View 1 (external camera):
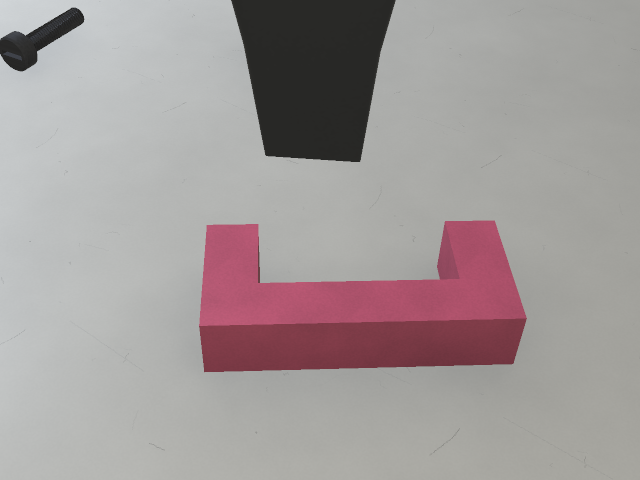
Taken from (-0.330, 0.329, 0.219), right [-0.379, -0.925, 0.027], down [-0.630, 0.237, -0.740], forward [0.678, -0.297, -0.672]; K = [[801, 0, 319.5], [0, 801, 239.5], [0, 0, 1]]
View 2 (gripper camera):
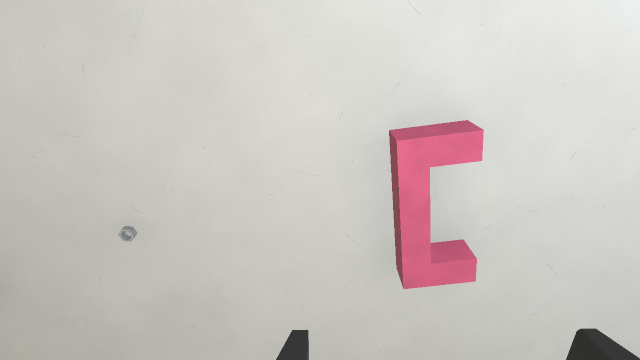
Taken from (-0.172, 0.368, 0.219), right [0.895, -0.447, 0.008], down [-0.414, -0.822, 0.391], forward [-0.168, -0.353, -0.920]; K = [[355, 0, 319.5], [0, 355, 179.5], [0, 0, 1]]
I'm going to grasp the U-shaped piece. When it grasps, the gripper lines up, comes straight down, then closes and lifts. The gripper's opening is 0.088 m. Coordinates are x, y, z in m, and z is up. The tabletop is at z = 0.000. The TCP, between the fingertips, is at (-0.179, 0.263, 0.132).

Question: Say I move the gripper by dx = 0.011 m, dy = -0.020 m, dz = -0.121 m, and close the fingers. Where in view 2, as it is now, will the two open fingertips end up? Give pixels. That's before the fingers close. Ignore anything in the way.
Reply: (341, 210) and (474, 210)

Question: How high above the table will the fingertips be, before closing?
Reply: 0.011 m

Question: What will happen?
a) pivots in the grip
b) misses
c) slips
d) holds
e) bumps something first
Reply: d

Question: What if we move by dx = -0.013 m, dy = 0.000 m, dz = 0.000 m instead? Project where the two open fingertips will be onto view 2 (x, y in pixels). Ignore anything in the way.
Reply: (275, 359) and (532, 358)
